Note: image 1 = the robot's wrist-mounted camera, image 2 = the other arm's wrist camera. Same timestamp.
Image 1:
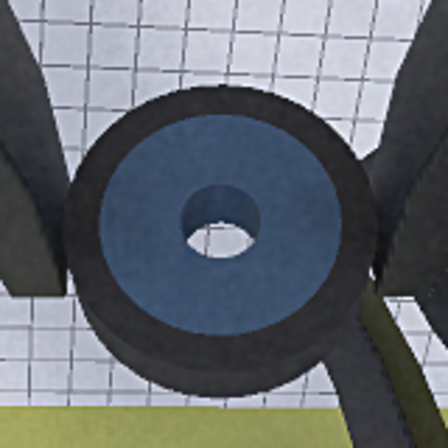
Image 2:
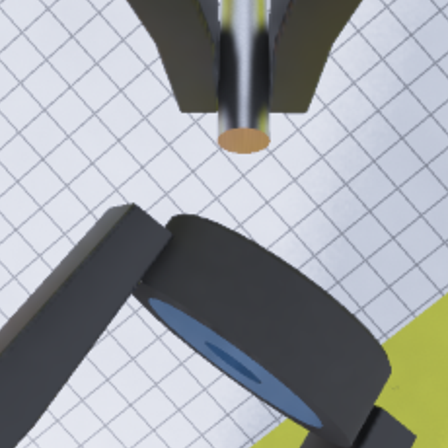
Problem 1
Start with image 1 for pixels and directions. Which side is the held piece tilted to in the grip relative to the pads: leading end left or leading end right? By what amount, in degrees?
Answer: 0 degrees

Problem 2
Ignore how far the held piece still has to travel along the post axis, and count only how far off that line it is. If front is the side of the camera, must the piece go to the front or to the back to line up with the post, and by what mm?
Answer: To the front, 3.0 mm.

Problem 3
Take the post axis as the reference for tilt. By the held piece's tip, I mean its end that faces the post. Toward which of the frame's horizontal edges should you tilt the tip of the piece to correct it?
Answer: Toward the top edge

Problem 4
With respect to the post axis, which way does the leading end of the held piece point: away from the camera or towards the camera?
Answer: away

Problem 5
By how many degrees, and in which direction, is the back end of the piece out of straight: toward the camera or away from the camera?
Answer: 26°, toward the camera

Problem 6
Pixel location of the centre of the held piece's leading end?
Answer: [220, 257]

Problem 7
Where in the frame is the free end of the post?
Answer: [318, 224]

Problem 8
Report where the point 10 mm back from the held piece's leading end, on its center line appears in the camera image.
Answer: [220, 227]

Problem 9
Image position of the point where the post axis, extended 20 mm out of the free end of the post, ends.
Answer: [263, 221]

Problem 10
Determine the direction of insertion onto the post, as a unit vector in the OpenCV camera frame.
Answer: [0.45, 0.04, 0.89]

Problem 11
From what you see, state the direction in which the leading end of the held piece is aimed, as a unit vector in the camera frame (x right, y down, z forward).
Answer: [0.00, 0.43, 0.90]

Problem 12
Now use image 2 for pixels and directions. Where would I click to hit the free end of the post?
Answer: [243, 141]

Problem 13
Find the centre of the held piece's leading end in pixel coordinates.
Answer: [278, 292]

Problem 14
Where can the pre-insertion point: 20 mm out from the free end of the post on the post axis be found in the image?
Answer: [243, 253]

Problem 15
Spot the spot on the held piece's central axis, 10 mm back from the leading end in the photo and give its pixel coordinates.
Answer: [240, 350]

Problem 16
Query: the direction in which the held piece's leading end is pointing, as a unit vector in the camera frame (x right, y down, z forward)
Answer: [0.56, -0.72, 0.41]

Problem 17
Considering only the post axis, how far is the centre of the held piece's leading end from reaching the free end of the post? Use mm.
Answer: 27.1 mm

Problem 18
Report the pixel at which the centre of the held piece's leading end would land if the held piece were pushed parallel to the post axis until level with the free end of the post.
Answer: [275, 134]

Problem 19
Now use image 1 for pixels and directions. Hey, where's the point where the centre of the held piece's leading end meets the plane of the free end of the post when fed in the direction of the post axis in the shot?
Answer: [299, 256]

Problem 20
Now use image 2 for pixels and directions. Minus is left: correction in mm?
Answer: -5.4 mm

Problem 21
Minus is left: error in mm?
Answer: 5.4 mm
